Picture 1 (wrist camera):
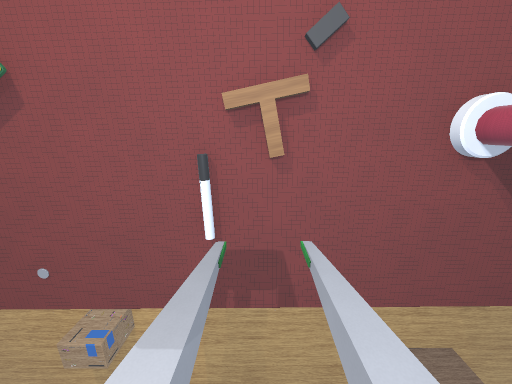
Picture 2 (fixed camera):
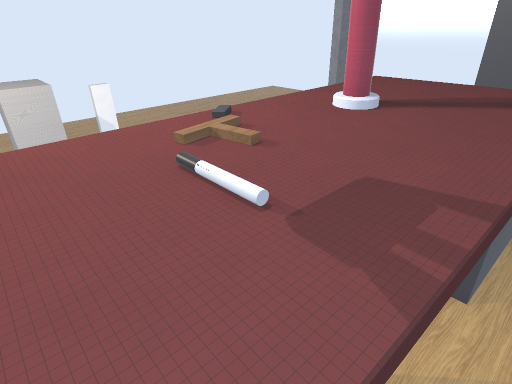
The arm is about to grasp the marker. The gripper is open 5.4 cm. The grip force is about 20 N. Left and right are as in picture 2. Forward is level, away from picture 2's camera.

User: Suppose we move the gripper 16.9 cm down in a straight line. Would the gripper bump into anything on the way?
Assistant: No.
